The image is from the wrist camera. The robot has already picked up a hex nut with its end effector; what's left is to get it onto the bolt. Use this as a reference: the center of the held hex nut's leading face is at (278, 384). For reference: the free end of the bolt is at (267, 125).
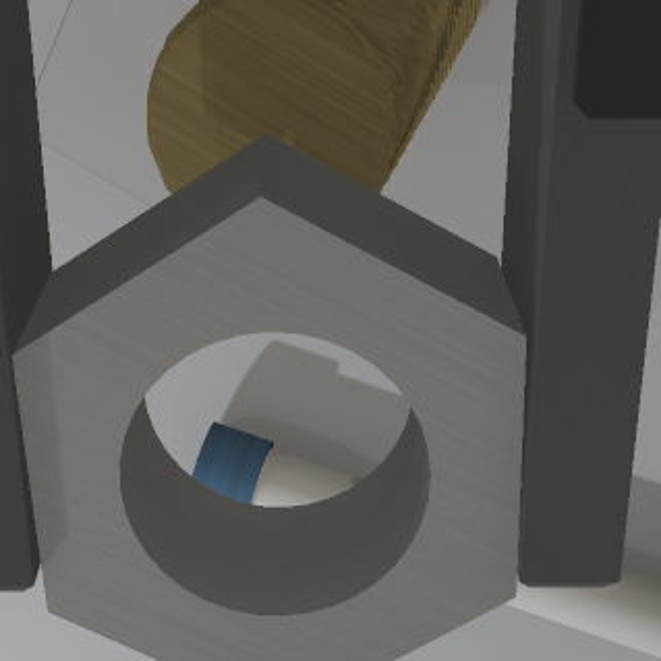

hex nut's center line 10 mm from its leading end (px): (276, 438)
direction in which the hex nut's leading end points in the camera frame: [0.00, -0.51, 0.86]
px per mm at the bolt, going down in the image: 13.7
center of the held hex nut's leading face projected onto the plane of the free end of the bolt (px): (303, 339)

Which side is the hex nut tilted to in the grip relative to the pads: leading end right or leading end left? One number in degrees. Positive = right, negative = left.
0

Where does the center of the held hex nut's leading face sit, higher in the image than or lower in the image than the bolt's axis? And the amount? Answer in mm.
16.6 mm lower

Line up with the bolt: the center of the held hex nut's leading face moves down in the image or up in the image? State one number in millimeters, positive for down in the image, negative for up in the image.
-16.6

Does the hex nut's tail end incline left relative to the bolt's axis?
no

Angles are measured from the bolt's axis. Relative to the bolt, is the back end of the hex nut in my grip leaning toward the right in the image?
Yes
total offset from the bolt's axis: 16.9 mm
